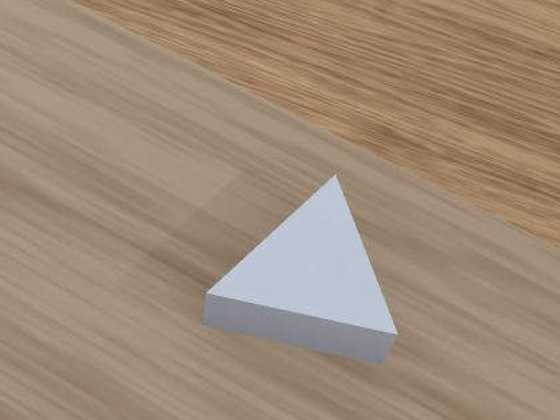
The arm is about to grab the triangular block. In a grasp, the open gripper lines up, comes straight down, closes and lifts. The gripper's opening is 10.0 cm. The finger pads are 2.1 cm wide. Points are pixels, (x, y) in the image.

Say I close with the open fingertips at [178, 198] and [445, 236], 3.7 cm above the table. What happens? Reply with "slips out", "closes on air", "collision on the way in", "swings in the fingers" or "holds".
closes on air
